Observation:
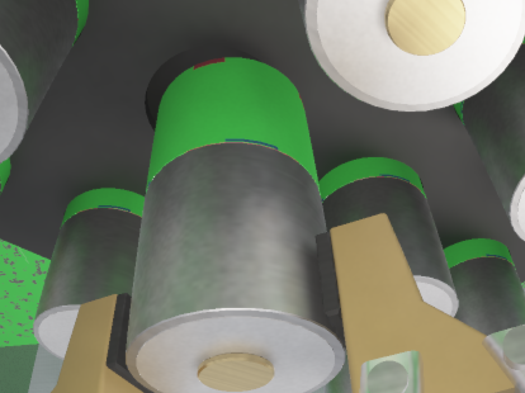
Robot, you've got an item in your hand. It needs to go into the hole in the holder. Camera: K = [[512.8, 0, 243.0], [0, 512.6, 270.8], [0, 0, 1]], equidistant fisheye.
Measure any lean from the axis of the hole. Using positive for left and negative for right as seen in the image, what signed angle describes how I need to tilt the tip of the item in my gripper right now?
-2°

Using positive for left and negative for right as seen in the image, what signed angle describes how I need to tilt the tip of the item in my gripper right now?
-2°

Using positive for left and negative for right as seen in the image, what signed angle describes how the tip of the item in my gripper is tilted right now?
2°

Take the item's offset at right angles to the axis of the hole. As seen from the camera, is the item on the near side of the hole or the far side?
near

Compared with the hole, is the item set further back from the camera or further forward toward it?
Further forward

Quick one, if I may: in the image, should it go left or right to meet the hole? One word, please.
left

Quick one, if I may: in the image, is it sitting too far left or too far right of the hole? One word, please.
right

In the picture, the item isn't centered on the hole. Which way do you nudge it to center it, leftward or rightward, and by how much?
Leftward, 4 mm
